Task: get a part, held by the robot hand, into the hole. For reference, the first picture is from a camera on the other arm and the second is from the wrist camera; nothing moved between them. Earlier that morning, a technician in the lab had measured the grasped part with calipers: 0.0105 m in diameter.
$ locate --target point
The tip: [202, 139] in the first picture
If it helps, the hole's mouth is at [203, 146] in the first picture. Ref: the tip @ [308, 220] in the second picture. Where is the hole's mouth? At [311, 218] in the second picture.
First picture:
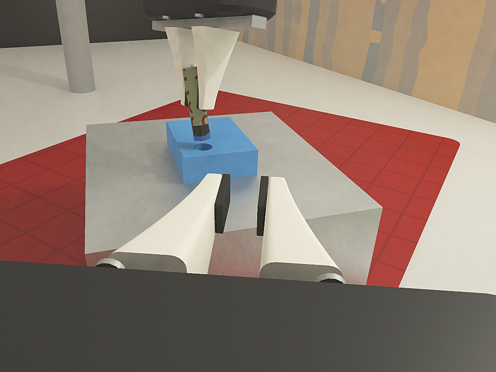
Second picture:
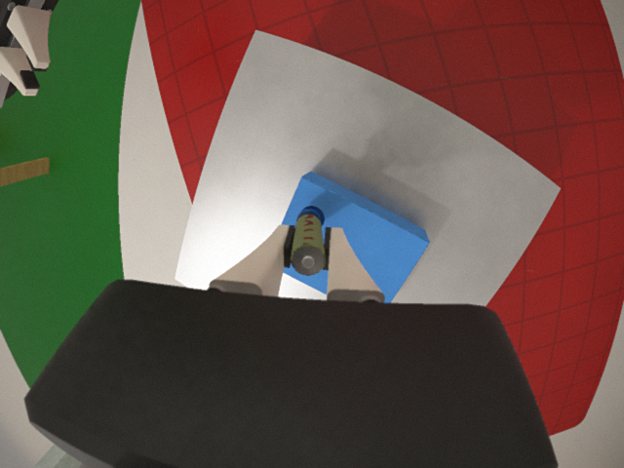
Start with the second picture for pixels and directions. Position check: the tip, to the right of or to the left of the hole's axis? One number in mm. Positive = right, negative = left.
-0.3
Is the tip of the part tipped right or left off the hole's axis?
left
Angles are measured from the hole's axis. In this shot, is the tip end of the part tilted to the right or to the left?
It's tilted to the left.
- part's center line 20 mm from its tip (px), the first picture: [197, 107]
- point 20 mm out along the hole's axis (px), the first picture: [202, 116]
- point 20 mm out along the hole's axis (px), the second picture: [301, 232]
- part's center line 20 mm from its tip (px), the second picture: [308, 235]
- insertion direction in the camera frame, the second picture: [0.21, -0.32, 0.92]
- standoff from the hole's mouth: 5.4 mm
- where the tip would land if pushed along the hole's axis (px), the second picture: [311, 216]
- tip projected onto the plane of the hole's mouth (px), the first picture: [202, 147]
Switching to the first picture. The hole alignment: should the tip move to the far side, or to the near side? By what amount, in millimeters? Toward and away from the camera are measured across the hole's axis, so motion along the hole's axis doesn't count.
far side, 0.6 mm
